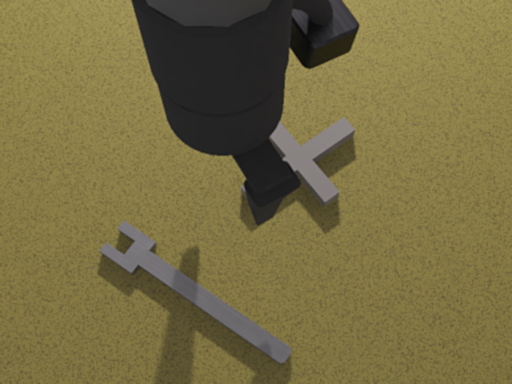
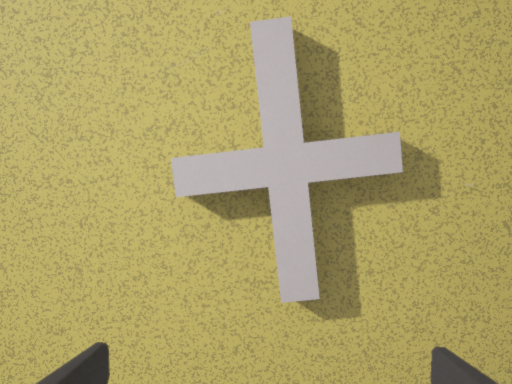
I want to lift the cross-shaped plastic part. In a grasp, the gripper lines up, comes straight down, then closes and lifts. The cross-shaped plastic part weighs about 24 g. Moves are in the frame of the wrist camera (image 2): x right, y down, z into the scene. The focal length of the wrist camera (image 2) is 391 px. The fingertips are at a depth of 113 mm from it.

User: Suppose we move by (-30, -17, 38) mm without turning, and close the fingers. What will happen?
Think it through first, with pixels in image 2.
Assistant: Open fingertips: (68, 276) and (307, 278)
Their height above the table: 7 mm
Way in: a finger hits the cross-shaped plastic part at (309, 294).
Answer: A finger hits the cross-shaped plastic part on the way in.

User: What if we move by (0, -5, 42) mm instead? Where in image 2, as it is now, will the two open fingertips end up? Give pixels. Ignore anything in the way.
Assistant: (148, 302) and (383, 305)
